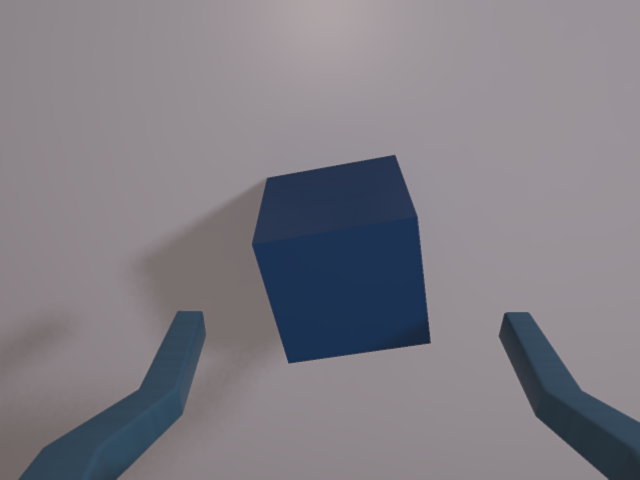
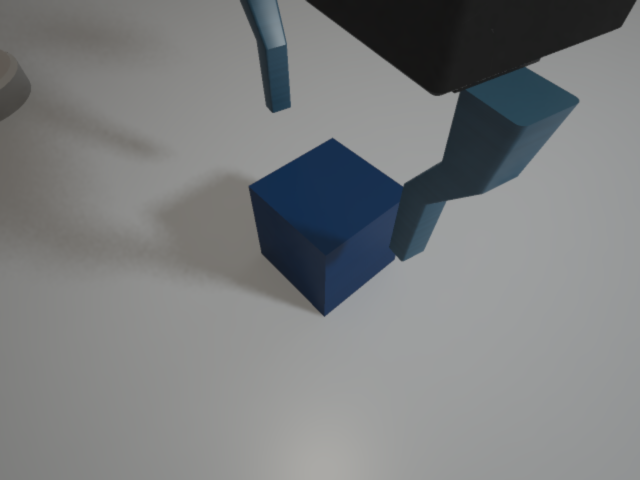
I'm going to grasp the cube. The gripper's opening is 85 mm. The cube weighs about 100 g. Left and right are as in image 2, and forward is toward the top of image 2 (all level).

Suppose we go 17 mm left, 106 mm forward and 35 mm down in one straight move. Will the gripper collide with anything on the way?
Yes
